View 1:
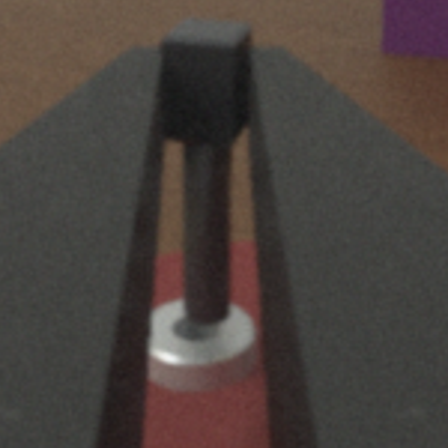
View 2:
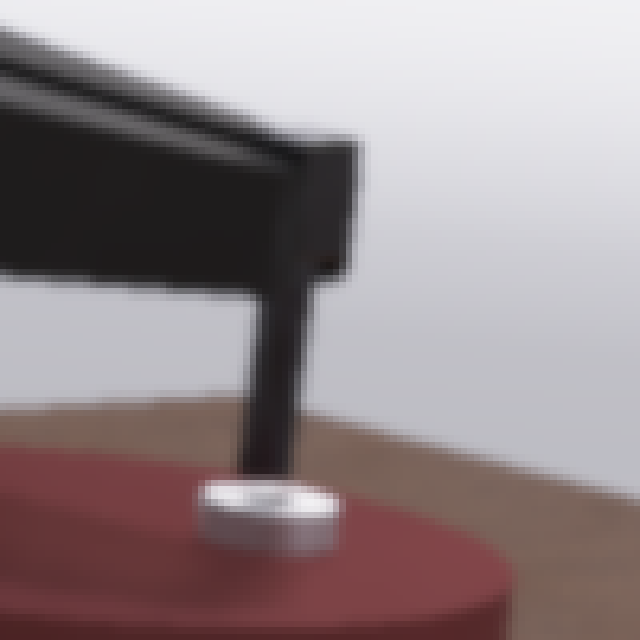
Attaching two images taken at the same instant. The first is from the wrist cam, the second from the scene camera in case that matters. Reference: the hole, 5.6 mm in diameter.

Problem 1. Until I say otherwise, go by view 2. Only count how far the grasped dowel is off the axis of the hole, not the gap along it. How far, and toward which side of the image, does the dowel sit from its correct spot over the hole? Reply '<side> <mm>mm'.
left 0.8mm
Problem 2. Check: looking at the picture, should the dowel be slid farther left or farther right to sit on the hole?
Farther right
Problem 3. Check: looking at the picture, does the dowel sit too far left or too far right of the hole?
Too far left
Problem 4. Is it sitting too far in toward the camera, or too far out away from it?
Too far in toward the camera
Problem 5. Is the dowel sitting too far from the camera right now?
No
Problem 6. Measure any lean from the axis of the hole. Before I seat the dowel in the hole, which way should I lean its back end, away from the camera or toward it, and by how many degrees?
Away from the camera, by 2 degrees.
